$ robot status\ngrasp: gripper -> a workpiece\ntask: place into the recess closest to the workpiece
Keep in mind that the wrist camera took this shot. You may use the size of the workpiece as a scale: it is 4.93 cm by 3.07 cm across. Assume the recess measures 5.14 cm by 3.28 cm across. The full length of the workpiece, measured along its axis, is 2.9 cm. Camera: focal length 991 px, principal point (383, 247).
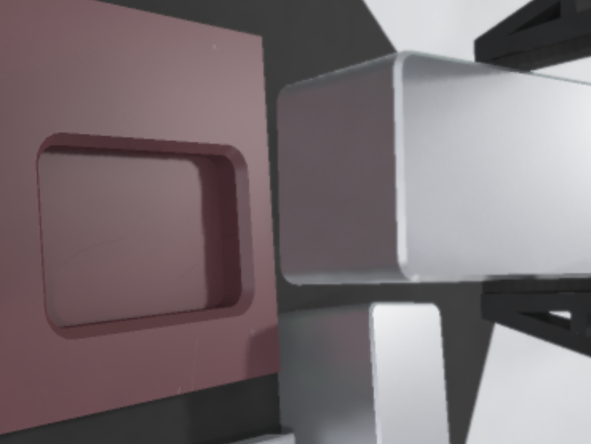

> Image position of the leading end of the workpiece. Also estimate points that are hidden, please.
(398, 191)
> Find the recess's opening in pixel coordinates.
(158, 233)
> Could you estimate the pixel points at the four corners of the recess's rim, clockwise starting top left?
(44, 142), (241, 154), (249, 305), (55, 330)
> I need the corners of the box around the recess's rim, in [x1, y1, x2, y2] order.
[44, 142, 249, 330]
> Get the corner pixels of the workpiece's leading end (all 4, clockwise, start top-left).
(278, 88), (495, 117), (499, 276), (281, 280)
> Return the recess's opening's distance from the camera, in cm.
19.9 cm
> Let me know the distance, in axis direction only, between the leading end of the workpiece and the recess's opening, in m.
0.0546 m
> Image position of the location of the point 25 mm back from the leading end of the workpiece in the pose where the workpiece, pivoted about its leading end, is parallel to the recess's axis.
(536, 179)
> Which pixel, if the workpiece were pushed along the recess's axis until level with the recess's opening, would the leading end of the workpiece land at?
(165, 211)
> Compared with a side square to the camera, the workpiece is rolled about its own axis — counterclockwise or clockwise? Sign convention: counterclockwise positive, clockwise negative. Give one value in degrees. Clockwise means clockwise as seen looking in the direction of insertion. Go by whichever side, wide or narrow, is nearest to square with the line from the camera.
-8
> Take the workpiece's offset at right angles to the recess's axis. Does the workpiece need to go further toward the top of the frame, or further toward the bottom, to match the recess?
Further toward the bottom
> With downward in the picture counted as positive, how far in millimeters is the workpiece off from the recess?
-4.2 mm
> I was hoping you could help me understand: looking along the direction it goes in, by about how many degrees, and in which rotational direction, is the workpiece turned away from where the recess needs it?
3° clockwise
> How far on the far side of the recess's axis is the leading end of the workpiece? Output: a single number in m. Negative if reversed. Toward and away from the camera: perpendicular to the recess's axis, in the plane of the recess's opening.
0.0024
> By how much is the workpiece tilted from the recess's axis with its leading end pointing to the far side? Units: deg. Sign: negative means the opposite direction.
17
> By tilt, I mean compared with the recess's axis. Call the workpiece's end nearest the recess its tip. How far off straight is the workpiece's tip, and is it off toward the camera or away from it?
17°, away from the camera
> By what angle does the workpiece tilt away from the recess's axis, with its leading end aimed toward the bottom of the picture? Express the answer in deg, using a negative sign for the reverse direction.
2
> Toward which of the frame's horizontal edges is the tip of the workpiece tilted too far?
Toward the bottom edge
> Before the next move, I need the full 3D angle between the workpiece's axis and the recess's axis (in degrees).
17 deg
